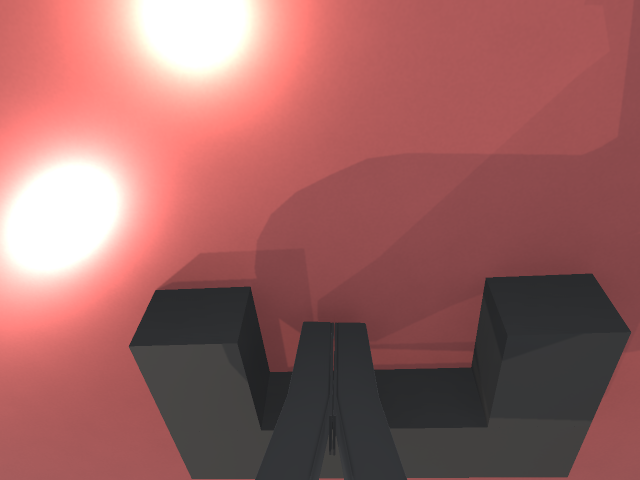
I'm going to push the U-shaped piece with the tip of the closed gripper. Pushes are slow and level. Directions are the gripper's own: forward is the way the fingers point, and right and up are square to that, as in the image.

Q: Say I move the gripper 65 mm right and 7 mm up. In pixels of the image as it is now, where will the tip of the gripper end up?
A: (582, 330)

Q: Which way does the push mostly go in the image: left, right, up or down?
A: right

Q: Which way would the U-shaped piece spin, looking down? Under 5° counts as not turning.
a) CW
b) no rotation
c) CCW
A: a

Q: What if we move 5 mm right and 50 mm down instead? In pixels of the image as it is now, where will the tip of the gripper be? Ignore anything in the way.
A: (347, 442)
